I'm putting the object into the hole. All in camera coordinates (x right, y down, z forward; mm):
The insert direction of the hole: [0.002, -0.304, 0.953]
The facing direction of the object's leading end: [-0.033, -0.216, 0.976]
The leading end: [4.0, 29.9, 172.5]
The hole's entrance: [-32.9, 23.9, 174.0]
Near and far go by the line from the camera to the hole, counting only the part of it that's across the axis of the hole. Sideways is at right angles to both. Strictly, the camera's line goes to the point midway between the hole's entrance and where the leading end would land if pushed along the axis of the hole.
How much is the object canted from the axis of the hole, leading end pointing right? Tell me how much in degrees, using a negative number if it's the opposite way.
-1

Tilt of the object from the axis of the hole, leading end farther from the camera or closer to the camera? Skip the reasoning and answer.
farther

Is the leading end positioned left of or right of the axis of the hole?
right
